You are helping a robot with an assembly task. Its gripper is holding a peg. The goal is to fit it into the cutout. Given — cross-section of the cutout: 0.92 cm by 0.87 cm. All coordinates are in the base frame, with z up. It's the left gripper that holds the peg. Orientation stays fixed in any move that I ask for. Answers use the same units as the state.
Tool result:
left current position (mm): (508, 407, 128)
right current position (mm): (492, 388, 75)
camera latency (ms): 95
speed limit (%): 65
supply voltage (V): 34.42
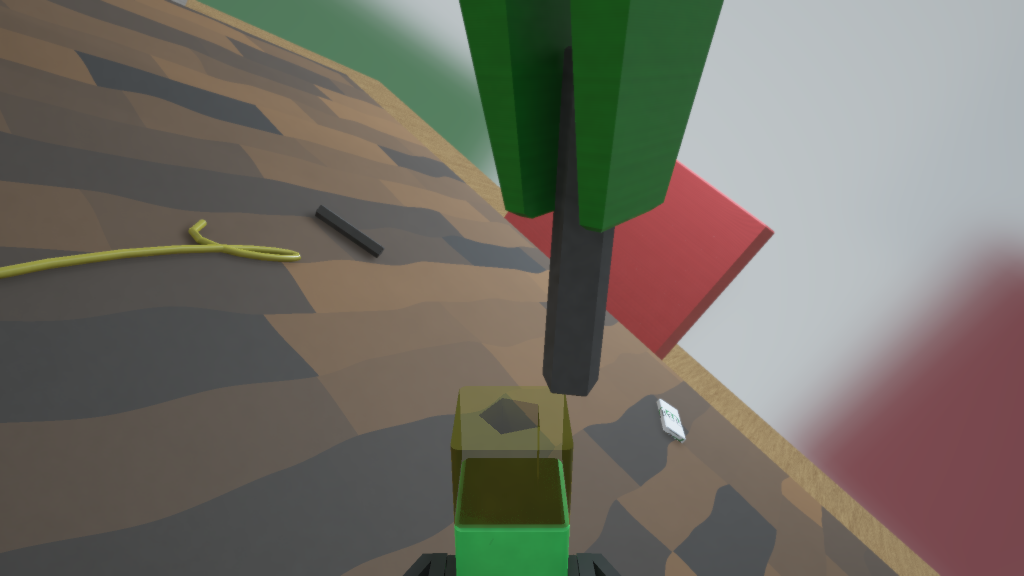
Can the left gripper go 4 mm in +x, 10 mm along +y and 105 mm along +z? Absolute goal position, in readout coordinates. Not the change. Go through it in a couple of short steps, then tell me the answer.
Now at (508, 407, 128)
Move by (4, 10, 105)
x: 508 + 4 = 512
y: 407 + 10 = 417
z: 128 + 105 = 233
So: (512, 417, 233)
